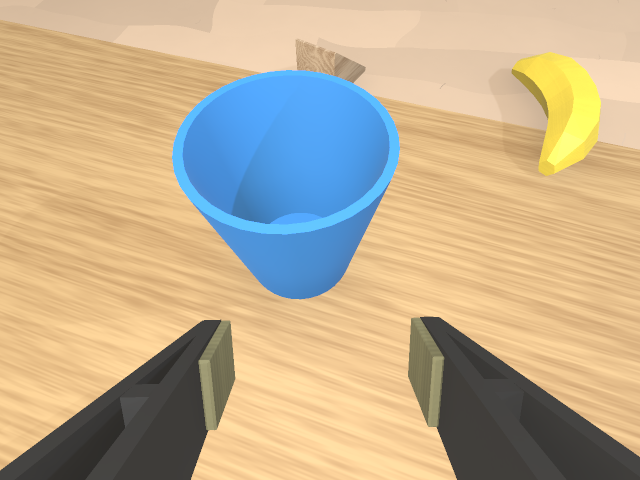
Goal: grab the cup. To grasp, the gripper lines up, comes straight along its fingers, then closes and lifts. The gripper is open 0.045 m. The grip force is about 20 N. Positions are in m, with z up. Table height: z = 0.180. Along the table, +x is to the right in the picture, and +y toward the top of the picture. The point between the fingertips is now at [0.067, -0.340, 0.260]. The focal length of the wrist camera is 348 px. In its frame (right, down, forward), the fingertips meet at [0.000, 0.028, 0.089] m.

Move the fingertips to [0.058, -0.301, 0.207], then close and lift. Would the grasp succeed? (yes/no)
no

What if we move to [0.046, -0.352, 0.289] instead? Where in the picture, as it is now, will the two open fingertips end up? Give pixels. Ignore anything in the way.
[64, 385] and [333, 381]

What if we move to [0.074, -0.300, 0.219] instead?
[285, 275] and [393, 273]

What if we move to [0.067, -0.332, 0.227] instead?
[257, 350] and [385, 348]

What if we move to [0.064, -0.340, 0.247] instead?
[233, 360] and [389, 358]

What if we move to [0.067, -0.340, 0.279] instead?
[214, 331] and [427, 328]

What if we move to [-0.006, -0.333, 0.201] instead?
[92, 367] and [201, 366]
